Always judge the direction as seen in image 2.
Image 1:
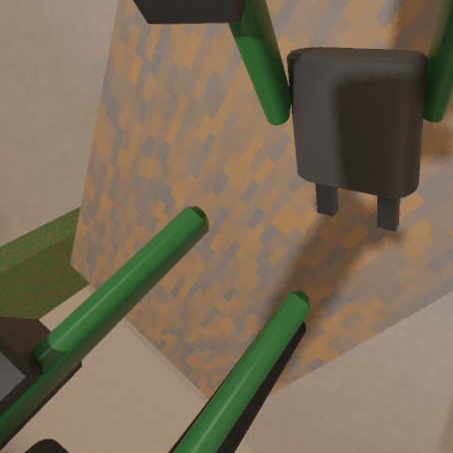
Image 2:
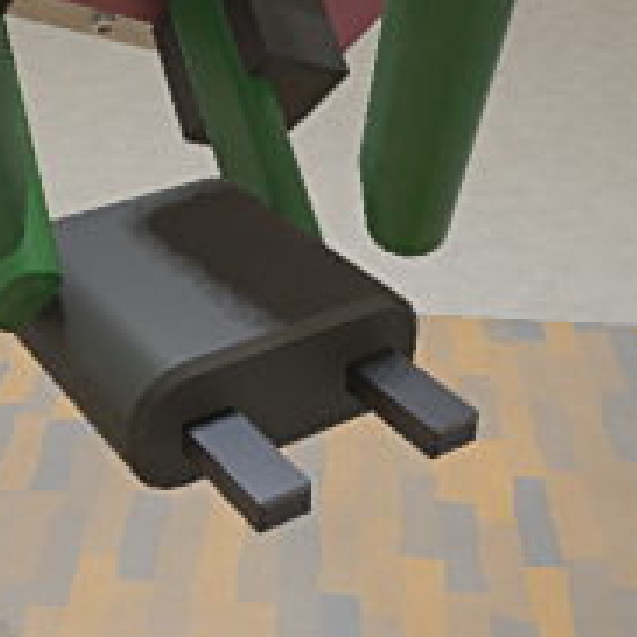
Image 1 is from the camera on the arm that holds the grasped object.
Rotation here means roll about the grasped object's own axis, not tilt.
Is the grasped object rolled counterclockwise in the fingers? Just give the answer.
Yes
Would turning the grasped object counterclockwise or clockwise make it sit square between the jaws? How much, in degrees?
Clockwise, 23°
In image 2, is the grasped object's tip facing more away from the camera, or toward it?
Toward
